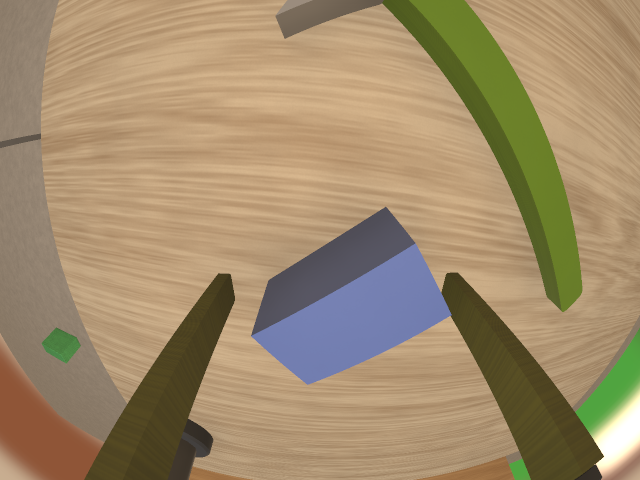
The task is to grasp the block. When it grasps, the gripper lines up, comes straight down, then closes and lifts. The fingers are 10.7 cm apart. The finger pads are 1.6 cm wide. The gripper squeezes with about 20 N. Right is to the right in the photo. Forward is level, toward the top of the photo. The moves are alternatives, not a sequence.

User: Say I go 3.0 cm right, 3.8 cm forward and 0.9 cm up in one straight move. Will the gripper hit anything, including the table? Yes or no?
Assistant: No

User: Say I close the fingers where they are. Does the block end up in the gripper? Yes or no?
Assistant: Yes

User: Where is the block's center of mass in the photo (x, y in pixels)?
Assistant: [348, 297]

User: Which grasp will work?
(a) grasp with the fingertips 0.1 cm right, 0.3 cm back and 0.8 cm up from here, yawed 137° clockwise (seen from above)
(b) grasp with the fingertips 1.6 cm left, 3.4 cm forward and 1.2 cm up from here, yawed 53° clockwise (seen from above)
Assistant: (a)

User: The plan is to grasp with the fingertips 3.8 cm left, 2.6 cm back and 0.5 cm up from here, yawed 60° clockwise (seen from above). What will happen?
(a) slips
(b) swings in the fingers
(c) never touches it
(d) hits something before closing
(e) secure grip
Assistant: c

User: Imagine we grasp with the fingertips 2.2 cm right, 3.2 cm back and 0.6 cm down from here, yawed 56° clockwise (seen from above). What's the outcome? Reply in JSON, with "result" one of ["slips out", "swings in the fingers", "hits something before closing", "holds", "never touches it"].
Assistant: {"result": "hits something before closing"}
